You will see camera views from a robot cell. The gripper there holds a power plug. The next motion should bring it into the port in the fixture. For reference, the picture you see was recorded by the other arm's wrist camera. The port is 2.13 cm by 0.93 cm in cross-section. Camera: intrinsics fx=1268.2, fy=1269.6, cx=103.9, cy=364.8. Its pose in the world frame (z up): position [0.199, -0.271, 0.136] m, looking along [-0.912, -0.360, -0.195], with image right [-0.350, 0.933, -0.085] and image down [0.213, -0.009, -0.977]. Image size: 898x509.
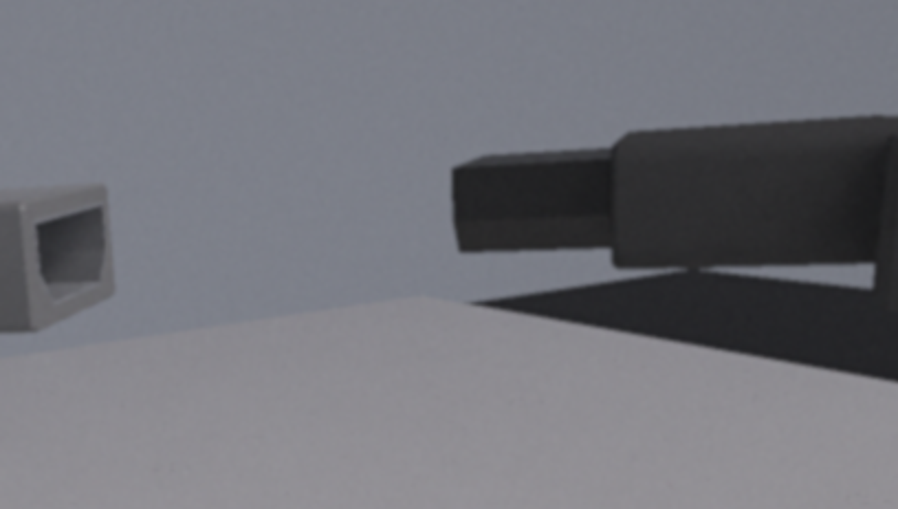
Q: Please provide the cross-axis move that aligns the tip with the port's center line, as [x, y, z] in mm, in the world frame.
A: [1.9, 0.0, -3.2]
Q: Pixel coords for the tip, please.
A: [468, 203]
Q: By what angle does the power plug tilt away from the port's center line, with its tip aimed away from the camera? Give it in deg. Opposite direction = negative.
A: 3.9
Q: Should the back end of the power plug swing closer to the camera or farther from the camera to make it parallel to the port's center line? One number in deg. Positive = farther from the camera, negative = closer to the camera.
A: 3.9
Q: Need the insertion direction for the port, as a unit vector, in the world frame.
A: [0.00, -1.00, 0.00]
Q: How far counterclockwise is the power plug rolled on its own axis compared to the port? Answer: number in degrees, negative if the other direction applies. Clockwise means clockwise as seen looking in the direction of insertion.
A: -0.5
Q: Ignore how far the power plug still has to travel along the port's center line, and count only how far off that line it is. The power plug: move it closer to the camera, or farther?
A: Closer
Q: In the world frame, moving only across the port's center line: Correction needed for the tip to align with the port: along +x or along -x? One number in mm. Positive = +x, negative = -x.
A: 1.9
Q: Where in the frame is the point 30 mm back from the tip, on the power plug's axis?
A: [783, 188]
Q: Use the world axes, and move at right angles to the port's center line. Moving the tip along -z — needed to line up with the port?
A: yes
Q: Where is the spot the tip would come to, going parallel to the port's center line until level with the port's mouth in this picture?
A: [77, 223]
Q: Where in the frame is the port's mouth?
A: [74, 252]
